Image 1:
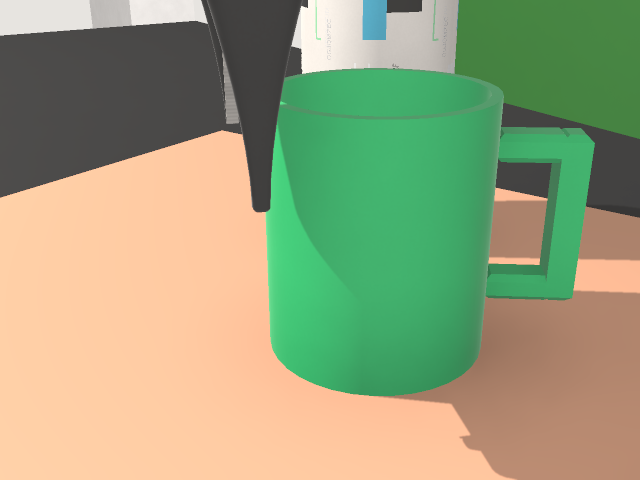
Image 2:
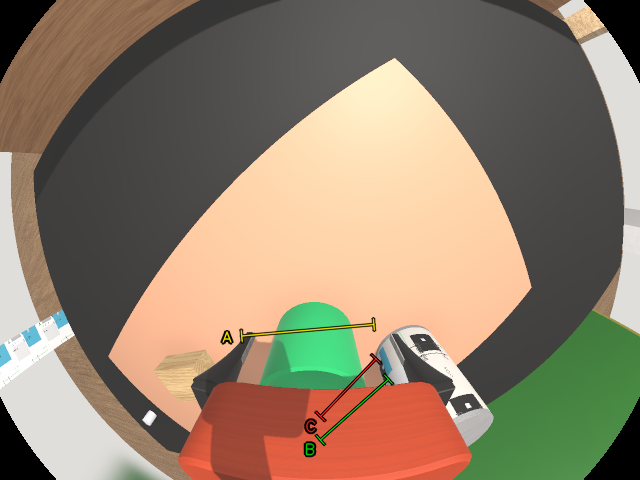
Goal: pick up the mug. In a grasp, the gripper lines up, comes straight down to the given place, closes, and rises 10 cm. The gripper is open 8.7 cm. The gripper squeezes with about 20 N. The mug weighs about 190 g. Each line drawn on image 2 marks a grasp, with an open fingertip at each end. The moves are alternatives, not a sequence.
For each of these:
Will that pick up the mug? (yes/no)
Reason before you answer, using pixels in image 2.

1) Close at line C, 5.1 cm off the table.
Open fingertips: (320, 416) and (375, 358)
Way in: clear.
The fingers overlap it by 3.5 cm from their tips.
They meet a corner or a slope.
That's too steep for friction to hold.
Answer: no

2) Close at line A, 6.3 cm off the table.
Open fingertips: (241, 336) and (373, 324)
Way in: clear.
Between the pads: nothing. They close 0.6 cm to the side of it.
Answer: no
